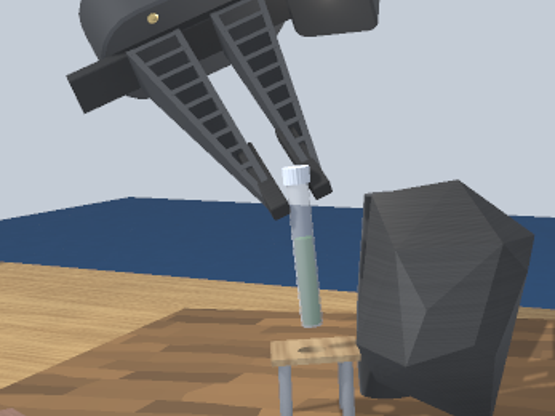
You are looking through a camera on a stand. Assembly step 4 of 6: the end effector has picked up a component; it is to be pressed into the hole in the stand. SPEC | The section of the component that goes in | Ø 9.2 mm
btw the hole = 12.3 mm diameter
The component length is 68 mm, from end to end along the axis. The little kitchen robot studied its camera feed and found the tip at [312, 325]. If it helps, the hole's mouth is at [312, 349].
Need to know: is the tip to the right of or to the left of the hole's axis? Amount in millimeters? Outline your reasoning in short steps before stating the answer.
Tip at [312, 325], hole at [312, 349]
Gap along the axis ≈ 10.2 mm
Pushed straight in, it lands at [313, 349]
Its miss has a component of 1.2 px to the right
Scale that way ≈ 2.37 px/mm
Offset = 1.2 / 2.37 = 0.5 mm
Answer: right, 0.5 mm

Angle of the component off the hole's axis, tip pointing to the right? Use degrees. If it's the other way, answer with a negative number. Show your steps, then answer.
Tip at [312, 325]
50 mm back along its center line: [299, 208]
If it were straight, that would be at [307, 208]
The difference has a component of 7.8 px to the left
At about 2.38 px/mm, that's 7.8 / 2.38 = 3.3 mm
Its tail end leans asin(3.3 / 50) = 4° that way, so its tip points to the right
Answer: 4
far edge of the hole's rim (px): [312, 346]
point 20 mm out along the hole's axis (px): [310, 302]
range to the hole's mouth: 61.3 cm
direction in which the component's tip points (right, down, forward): [0.10, 0.99, 0.05]
